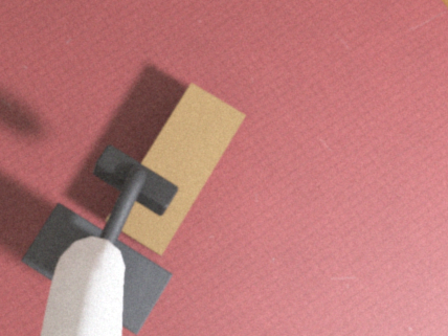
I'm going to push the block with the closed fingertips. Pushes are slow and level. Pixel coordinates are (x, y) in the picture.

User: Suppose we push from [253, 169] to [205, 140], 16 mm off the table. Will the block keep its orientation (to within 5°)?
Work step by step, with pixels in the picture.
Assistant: In the picture, it goes mostly left.
The center of mass is at [175, 170].
The push's line passes above the center of mass.
Pushing left, above the center of mass, turns it counterclockwise.
Answer: No
